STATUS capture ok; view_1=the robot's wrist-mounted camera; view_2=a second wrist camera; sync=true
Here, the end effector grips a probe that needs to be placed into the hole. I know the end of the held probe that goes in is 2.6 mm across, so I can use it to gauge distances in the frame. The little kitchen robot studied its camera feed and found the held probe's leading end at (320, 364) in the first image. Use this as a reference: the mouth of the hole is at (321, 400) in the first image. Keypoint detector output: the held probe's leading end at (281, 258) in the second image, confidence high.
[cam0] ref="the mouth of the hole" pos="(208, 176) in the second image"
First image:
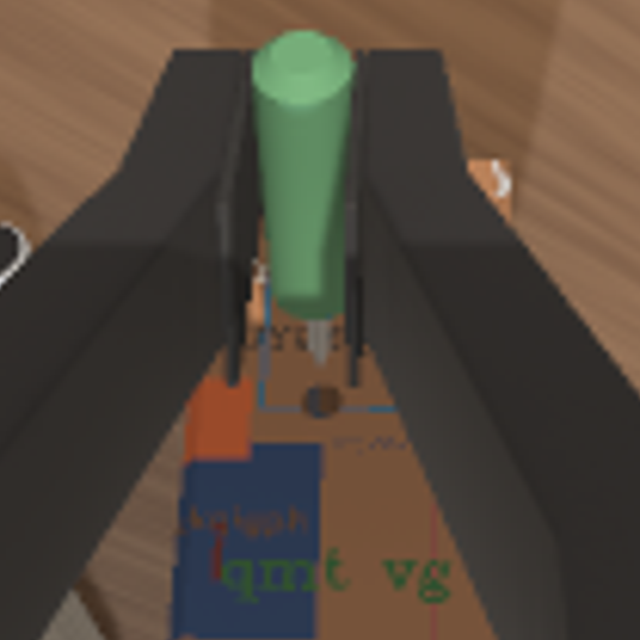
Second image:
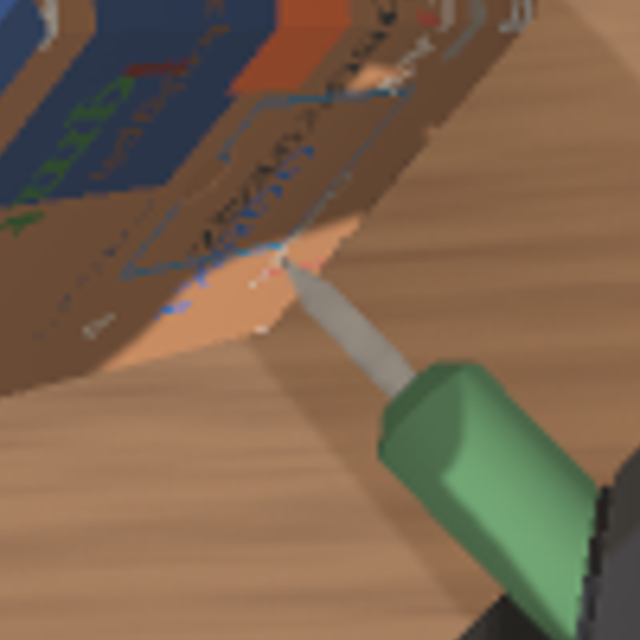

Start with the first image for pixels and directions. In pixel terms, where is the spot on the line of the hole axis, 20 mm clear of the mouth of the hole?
(314, 298)
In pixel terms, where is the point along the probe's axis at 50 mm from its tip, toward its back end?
(301, 60)
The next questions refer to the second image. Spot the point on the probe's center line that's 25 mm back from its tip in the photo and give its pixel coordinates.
(527, 514)
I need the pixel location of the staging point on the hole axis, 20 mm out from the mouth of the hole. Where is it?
(404, 380)
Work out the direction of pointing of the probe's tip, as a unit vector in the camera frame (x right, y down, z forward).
[-0.69, -0.72, 0.02]
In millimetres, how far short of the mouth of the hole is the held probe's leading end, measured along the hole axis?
7.9 mm
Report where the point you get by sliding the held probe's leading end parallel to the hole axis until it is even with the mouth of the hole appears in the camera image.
(204, 178)
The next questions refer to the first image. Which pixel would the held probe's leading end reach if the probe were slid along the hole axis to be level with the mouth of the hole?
(322, 403)
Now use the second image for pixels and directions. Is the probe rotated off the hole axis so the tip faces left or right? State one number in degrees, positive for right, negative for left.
0
